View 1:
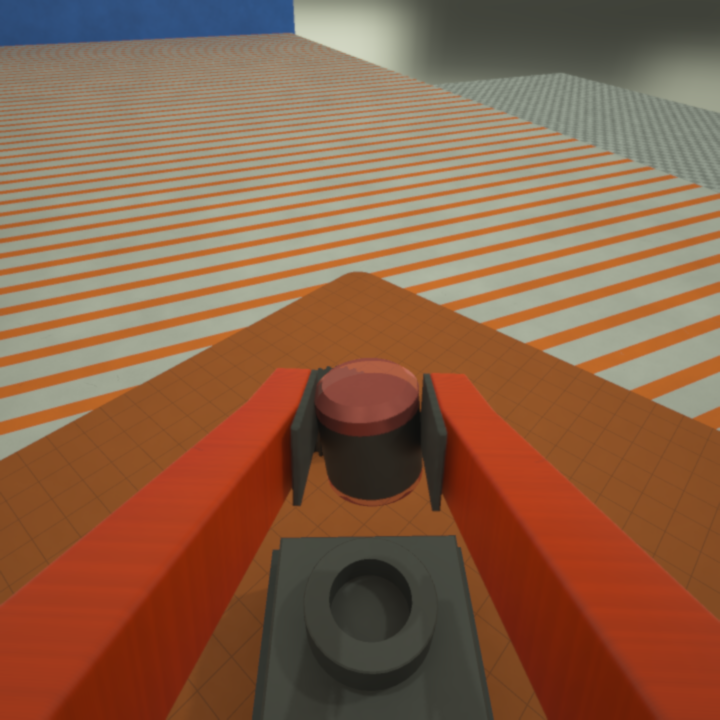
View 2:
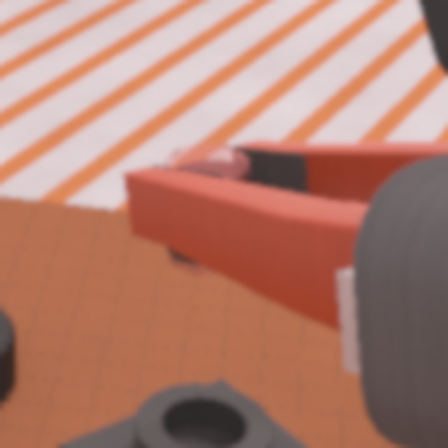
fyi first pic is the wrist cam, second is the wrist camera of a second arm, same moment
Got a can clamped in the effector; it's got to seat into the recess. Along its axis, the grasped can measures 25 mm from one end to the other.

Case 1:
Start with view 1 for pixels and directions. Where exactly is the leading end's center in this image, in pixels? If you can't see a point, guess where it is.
[375, 476]
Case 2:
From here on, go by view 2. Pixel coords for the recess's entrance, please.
[204, 423]
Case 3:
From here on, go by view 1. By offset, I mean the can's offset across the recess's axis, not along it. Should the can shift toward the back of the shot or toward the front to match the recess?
Toward the front
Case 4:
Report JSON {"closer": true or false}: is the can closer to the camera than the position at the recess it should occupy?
{"closer": false}
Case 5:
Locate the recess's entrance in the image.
[370, 597]
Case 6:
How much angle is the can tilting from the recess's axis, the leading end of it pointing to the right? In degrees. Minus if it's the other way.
7
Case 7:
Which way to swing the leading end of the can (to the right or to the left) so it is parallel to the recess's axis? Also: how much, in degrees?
Left, 7 deg
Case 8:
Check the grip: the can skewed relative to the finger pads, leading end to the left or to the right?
Right
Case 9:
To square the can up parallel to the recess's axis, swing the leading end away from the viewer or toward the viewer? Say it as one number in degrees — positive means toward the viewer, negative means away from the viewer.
-7
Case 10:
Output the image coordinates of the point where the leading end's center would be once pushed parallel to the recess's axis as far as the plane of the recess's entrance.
[370, 581]
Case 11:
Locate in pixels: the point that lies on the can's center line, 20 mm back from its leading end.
[367, 401]
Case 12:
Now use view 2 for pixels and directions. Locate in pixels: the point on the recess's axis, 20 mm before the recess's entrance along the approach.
[212, 359]
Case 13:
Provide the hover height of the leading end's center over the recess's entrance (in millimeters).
46.2 mm
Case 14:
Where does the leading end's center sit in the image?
[211, 258]
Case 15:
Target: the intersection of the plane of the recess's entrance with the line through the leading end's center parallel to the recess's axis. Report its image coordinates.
[194, 414]
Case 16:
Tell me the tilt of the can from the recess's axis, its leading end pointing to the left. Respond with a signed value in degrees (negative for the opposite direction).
-10
